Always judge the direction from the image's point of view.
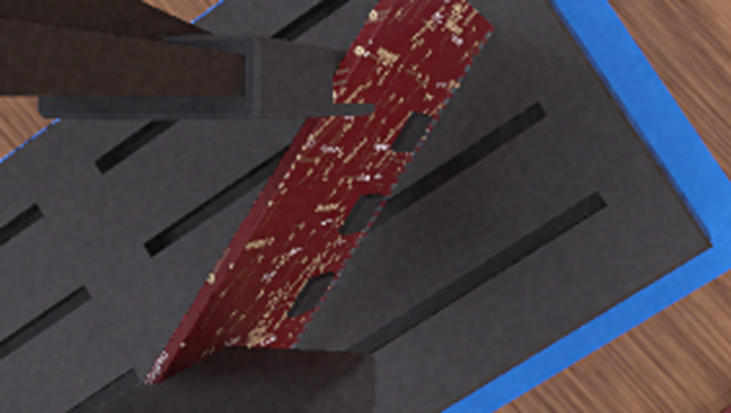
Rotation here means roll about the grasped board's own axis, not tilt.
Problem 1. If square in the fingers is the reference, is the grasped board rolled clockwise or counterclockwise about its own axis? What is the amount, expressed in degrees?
32° clockwise
